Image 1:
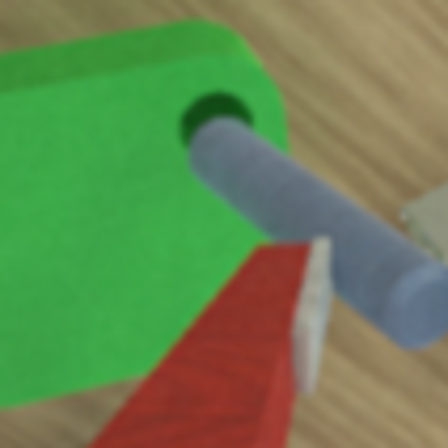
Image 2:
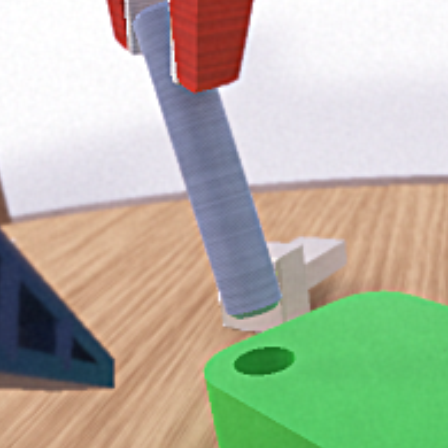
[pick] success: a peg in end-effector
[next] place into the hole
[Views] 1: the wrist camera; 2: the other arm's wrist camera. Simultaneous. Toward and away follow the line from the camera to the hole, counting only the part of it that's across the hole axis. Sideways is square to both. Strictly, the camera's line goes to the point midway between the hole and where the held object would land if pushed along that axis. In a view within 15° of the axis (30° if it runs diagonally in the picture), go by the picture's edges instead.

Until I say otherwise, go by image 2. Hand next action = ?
Tilt the peg's back end 8° right and 10° to the near side, pivoting on its leading end. Shift the peg 3.0 mm to the far side. Then guide it straight in.
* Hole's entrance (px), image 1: (216, 127)
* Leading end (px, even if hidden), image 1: (217, 149)
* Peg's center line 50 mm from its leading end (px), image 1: (376, 271)
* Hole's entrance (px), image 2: (264, 360)
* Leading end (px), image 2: (256, 311)
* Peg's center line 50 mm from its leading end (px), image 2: (179, 68)
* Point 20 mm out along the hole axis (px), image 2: (250, 271)
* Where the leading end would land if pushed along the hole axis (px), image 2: (264, 367)
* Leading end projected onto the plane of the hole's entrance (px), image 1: (201, 120)
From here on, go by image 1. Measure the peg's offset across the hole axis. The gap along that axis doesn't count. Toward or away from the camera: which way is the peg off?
Toward the camera
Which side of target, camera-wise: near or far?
Near.
